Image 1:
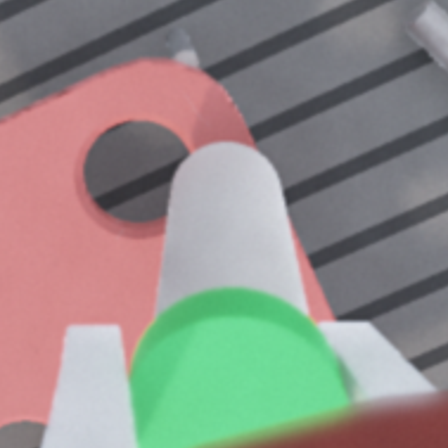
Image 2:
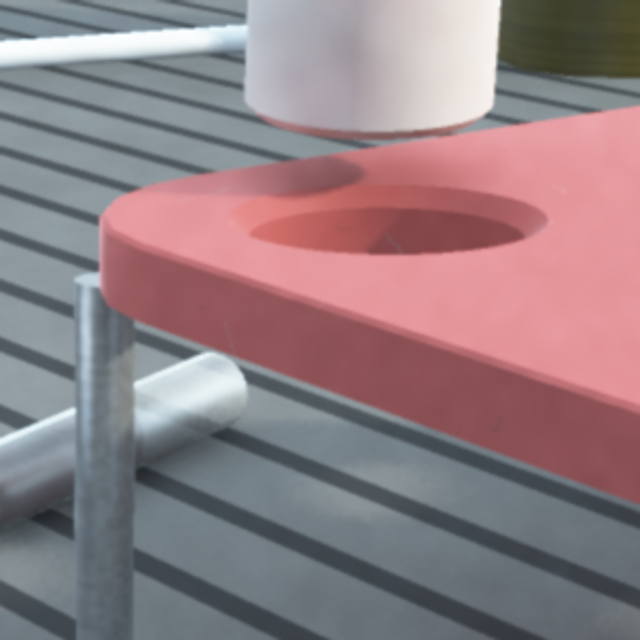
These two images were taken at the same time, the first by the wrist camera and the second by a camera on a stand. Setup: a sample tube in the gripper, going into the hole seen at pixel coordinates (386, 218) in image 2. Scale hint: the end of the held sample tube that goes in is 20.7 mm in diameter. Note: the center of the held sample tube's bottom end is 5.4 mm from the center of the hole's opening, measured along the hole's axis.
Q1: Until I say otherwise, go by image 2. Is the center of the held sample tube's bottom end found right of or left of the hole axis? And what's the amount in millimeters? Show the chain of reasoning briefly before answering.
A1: Tip at (367, 110), hole at (386, 218)
Gap along the axis ≈ 5.4 mm
Pushed straight in, it lands at (365, 174)
Its miss has a component of 23.0 px left
Scale that way ≈ 12.29 px/mm
Offset = 23.0 / 12.29 = 1.9 mm
Answer: 1.9 mm left
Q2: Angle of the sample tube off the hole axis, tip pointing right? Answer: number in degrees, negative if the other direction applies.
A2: -1
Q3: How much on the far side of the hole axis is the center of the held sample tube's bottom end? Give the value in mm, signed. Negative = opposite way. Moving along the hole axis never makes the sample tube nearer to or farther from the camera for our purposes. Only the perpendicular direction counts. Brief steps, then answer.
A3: Image 2: tip at (367, 110), hole at (386, 218)
Image 1: tip at (225, 194), hole at (138, 176)
Let g be the gap along the axis, d the offset away from image 2's camera, and s the offset to the right in image 2
s ≈ -1.9 mm
In image 2 it looks 8.9 mm out along the axis: 0.98 g + 0.22 d = 8.9
In image 1 it looks 16.3 mm across the axis (right is positive): 0.95 d - 0.3 s = 16.3
Solving: g = 5.4 mm, d = 16.6 mm
Answer: 16.6
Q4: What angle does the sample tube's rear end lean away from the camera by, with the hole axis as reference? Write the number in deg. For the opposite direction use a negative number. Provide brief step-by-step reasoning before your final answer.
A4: If it were straight, the sample tube would be seen about 79° from end-on
It's seen about 75° from end-on
Its rear end leans 79 - 75 = 4° closer to the camera, so its tip points farther from the camera
Answer: -4
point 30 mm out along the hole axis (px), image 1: (141, 216)
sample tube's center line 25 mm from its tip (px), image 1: (227, 230)
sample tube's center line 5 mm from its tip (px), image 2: (370, 52)
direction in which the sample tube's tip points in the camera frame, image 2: [0.02, 0.91, 0.42]
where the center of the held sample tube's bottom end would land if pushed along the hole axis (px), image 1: (223, 187)
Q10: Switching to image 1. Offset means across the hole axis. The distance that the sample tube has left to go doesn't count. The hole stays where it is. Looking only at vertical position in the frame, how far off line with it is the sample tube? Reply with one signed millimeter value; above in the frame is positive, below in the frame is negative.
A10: -2.1 mm
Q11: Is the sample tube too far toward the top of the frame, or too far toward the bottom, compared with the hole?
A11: Too far toward the bottom
